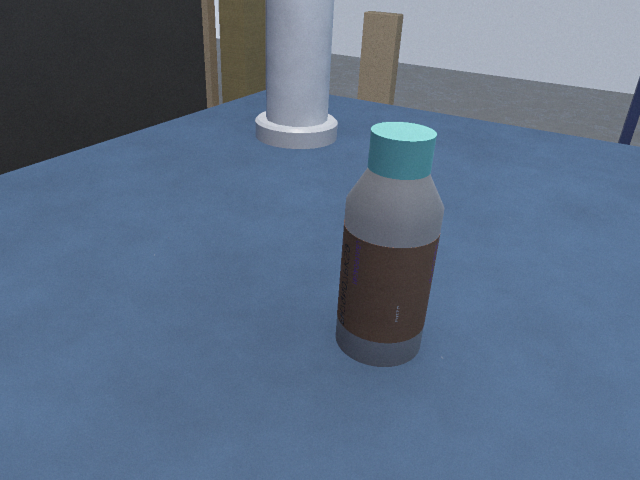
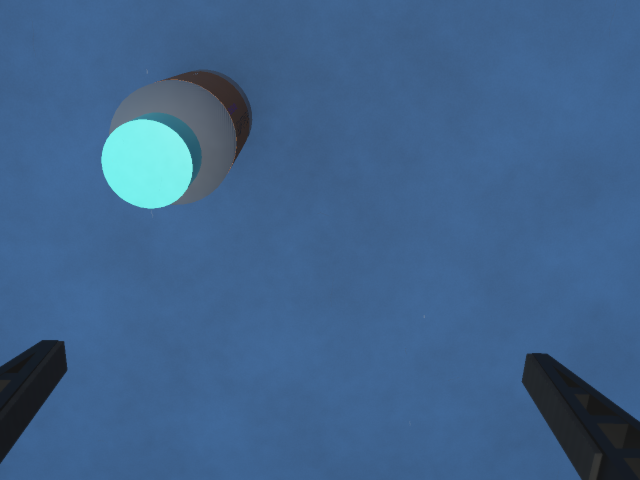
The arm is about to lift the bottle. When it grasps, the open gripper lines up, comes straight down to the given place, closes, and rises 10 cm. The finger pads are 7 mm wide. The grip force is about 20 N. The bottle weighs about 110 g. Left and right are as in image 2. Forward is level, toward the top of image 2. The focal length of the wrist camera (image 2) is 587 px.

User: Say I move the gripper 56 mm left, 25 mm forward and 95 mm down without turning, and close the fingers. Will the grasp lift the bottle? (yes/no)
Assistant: yes

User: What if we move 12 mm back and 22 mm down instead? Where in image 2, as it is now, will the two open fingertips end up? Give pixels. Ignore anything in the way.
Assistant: (108, 351) and (487, 361)

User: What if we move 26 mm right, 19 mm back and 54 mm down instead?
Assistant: (231, 317) and (538, 326)

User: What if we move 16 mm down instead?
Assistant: (94, 318) and (499, 329)

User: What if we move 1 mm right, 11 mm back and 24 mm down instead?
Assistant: (115, 344) and (490, 354)

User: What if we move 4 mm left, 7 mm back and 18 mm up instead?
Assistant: (9, 444) and (533, 456)

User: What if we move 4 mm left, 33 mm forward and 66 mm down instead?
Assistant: (123, 136) and (443, 148)
